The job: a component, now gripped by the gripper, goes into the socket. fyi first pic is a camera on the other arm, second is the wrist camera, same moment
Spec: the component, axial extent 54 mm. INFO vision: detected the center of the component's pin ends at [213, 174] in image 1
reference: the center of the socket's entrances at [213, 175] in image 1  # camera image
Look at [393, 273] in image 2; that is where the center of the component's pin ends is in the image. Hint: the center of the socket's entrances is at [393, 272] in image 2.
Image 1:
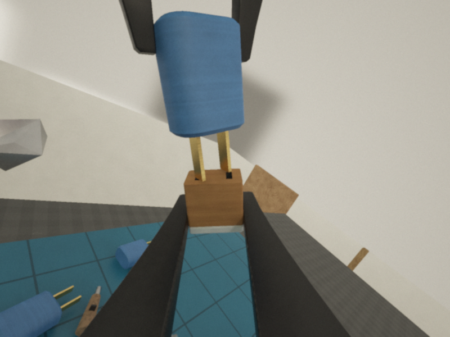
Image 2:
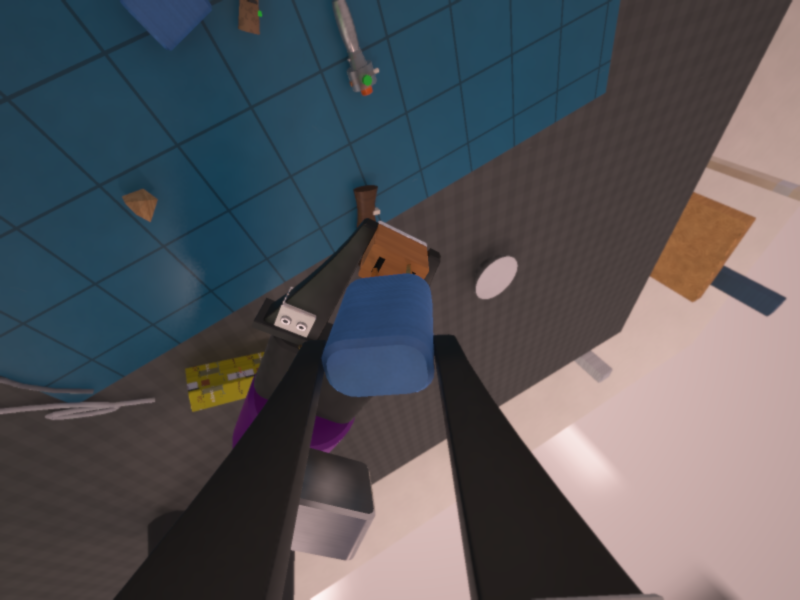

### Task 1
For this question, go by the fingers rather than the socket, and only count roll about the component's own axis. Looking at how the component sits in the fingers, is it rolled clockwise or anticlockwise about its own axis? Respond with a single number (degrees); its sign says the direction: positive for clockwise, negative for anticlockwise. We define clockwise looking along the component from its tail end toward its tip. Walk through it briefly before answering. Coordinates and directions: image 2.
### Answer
Across its tip, its midline runs from [374, 275] to [412, 271]
Square in the fingers, that would run from [374, 273] to [412, 273]
So it's rolled about 7° anticlockwise
=> -7
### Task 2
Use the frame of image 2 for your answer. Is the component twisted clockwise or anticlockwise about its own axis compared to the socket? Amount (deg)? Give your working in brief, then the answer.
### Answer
Across its tip, its midline runs from [374, 275] to [412, 271]
Matched to the socket, that would run from [376, 264] to [410, 281]
So it's rolled about 36° anticlockwise
=> anticlockwise, 36°
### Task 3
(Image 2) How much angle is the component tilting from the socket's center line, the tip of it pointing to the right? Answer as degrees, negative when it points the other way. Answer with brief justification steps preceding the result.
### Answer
Tip at [393, 273]
50 mm back along its center line: [378, 362]
If it were straight, that would be at [386, 365]
The difference has a component of 7.4 px to the left
At about 3.87 px/mm, that's 7.4 / 3.87 = 1.9 mm
Its tail end leans asin(1.9 / 50) = 2° that way, so its tip points to the right
=> 2
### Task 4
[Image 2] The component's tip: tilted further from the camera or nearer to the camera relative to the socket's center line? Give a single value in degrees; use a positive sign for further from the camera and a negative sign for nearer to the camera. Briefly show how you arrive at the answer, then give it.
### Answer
If it were straight, the component would be seen about 29° from end-on
It's seen about 28° from end-on
Its tail end leans 29 - 28 = 1° nearer to the camera, so its tip points further from the camera
=> 1
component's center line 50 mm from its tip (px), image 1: [197, 35]
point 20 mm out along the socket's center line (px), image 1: [210, 128]
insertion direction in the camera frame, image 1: [0.04, 0.93, 0.36]
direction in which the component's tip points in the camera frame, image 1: [0.08, 0.93, 0.36]
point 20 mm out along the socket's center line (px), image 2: [391, 301]
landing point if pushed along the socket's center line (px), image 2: [393, 272]
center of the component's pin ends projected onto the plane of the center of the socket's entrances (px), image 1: [213, 175]
